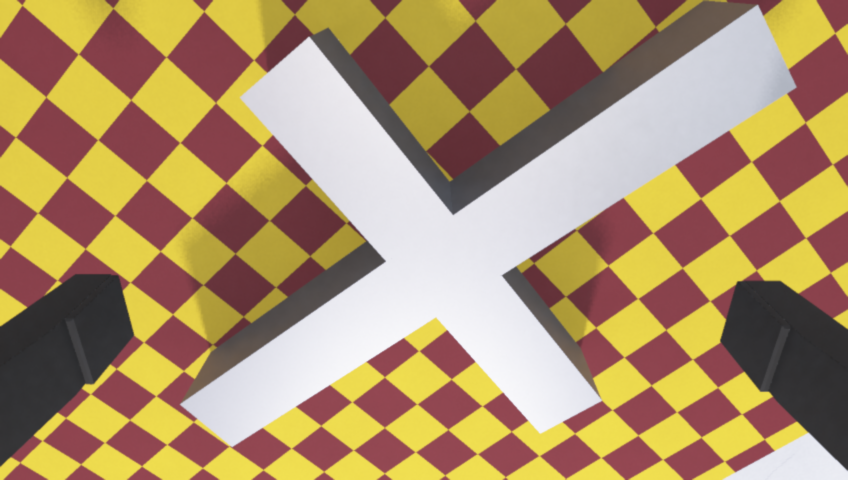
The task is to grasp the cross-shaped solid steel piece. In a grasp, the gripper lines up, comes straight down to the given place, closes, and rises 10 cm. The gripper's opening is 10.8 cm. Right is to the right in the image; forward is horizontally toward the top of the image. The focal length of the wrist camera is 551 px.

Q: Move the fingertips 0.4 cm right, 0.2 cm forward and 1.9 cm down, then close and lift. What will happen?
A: It's held firmly, and lifts cleanly.

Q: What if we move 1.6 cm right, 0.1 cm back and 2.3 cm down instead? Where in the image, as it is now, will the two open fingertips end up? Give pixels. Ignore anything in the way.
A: [253, 251] and [747, 256]
